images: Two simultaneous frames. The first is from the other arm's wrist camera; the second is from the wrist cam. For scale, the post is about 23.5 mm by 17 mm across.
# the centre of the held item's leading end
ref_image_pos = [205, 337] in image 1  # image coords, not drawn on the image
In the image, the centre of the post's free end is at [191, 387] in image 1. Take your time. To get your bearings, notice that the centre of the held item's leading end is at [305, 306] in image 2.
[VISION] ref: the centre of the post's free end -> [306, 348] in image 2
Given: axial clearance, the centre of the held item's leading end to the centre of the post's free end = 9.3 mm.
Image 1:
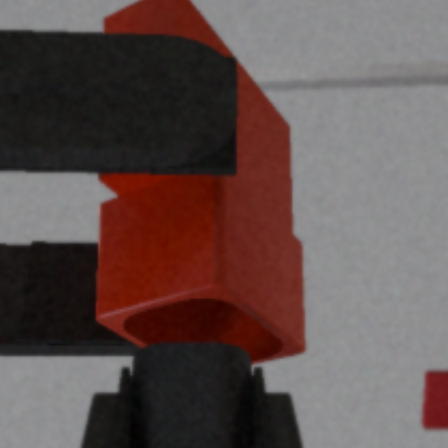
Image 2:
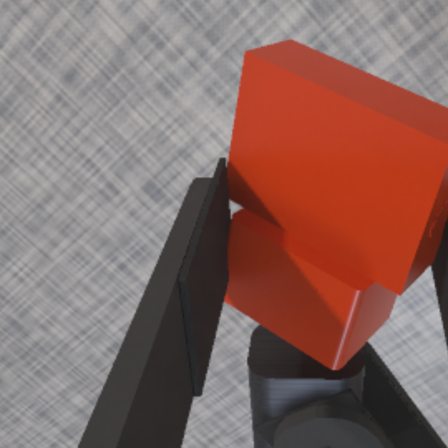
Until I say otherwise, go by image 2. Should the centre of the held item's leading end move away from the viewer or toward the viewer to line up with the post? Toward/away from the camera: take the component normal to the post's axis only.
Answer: Toward
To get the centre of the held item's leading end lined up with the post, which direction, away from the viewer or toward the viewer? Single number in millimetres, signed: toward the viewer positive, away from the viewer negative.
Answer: 2
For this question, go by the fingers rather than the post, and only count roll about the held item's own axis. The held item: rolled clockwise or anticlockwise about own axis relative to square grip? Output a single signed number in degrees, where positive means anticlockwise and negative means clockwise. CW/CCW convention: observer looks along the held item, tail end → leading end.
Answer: -32
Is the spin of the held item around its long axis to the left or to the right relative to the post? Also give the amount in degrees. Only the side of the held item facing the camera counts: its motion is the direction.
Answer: Left, 32°
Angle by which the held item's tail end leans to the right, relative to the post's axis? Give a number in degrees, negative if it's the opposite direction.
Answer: 12
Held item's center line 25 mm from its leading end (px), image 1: [205, 193]
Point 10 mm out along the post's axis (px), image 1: [191, 332]
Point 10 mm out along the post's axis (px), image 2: [306, 310]
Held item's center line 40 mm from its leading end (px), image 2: [353, 127]
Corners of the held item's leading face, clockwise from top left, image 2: [214, 296], [280, 251], [392, 315], [336, 374]
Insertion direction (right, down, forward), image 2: [-0.02, 0.84, 0.55]
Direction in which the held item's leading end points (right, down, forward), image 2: [-0.22, 0.82, 0.53]
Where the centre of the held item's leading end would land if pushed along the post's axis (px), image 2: [306, 341]
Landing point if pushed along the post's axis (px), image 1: [205, 388]
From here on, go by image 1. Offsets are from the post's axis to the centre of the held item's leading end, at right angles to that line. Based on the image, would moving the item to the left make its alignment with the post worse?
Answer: No
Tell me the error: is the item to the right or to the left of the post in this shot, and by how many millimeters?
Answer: To the right, 2 millimeters
